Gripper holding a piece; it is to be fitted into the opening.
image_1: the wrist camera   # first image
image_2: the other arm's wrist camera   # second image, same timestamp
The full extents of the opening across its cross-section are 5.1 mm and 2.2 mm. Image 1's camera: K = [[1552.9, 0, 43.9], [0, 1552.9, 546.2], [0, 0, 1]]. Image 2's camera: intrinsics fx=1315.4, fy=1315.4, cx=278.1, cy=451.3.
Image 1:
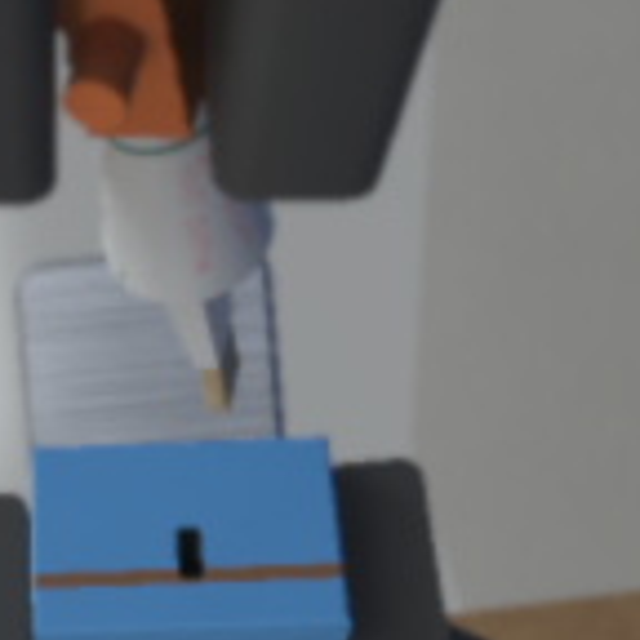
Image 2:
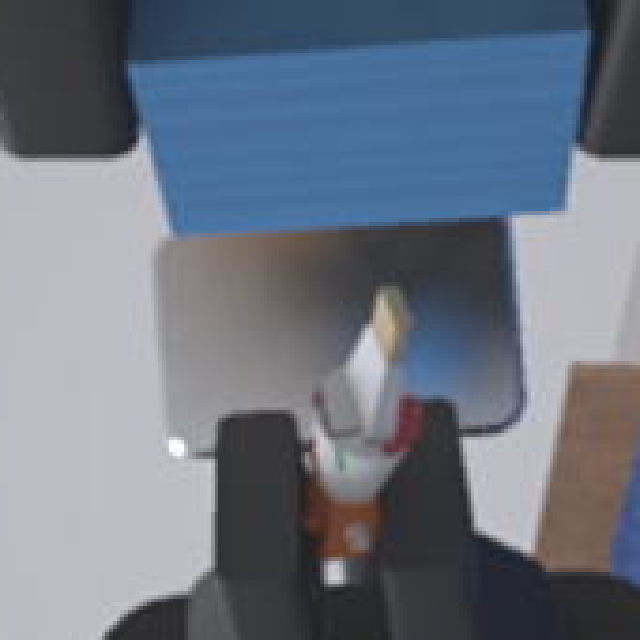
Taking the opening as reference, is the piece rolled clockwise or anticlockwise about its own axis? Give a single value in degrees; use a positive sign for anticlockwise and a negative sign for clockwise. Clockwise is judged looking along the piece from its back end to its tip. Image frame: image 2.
-15
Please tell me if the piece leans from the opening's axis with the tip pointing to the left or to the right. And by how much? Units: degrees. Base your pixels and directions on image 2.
Right, 11°
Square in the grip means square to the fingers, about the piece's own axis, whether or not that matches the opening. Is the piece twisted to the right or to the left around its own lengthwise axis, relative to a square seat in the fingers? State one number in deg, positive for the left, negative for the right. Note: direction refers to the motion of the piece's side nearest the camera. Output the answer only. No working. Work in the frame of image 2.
-15
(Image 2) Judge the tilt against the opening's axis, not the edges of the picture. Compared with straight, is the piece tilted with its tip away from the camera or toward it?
It's tilted with its tip away from the camera.
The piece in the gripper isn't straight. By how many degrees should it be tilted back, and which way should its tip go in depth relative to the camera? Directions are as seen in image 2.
2°, tip toward the camera
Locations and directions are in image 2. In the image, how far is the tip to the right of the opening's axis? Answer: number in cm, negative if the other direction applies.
+0.2
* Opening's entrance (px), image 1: (189, 552)
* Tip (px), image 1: (224, 385)
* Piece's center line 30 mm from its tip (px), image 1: (151, 74)
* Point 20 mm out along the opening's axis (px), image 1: (199, 422)
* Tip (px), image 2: (396, 305)
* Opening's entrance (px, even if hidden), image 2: (364, 103)
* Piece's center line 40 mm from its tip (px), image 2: (336, 524)
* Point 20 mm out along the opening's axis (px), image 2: (374, 274)
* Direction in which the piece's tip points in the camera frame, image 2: [0.09, -0.52, -0.85]
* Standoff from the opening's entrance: 2.3 cm
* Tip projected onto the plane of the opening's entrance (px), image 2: (389, 111)
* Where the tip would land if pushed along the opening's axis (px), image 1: (209, 542)
